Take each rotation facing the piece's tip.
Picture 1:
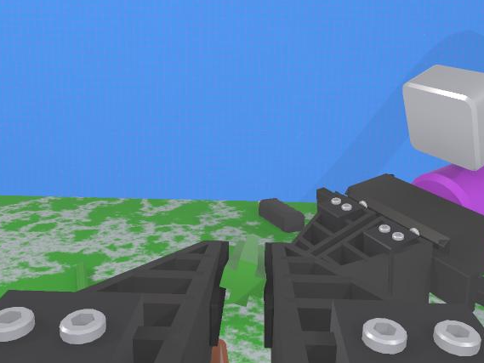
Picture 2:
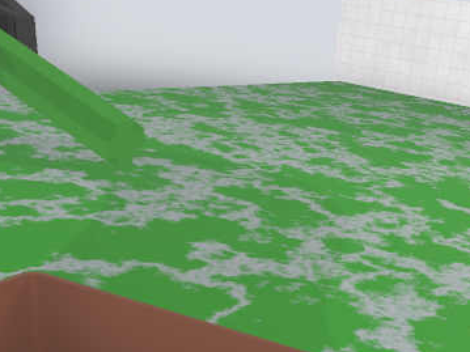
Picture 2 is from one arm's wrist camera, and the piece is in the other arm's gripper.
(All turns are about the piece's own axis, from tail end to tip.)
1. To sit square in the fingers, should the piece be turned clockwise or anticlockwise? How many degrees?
13° clockwise
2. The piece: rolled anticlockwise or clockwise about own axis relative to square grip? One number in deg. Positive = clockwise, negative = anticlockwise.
-13
